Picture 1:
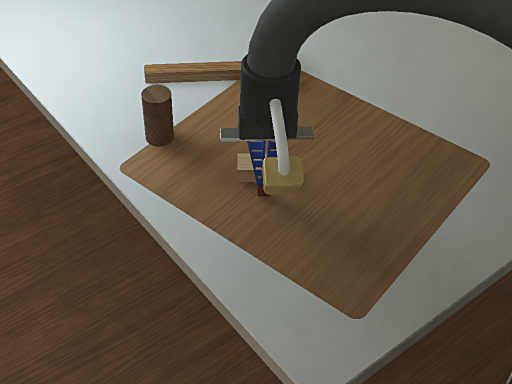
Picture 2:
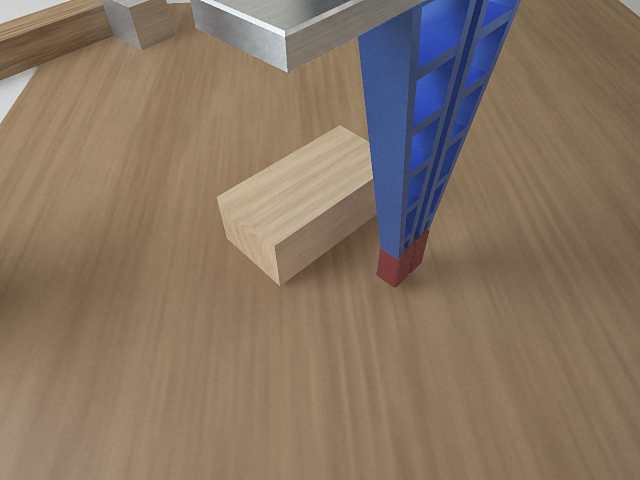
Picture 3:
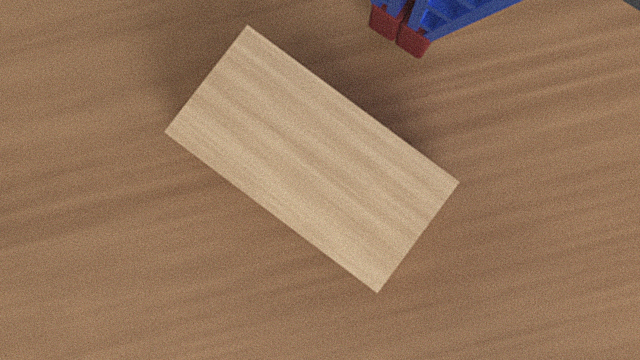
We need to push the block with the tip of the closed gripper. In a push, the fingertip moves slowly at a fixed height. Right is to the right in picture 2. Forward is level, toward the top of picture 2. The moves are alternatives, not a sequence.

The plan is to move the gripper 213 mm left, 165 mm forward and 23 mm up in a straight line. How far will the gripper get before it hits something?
About 25 mm

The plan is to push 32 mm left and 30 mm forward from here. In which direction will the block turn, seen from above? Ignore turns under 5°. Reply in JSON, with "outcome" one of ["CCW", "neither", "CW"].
{"outcome": "neither"}

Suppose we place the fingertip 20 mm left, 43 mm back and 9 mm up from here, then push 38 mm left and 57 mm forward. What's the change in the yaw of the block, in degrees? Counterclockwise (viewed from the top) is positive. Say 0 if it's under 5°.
-29

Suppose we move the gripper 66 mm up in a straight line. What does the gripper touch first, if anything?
Nothing

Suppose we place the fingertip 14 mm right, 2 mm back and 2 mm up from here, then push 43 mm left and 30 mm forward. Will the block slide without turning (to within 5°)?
Yes.

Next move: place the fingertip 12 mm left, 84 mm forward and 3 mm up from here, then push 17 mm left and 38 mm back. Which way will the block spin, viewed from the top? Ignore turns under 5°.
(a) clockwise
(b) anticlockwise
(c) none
c

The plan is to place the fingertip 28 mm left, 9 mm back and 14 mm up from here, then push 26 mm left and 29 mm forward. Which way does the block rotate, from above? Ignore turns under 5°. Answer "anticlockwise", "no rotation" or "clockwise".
clockwise

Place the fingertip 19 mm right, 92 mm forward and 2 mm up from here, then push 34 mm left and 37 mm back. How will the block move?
It slides along with almost no turn.

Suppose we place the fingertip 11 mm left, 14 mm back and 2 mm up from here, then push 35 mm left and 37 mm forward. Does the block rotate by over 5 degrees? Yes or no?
Yes
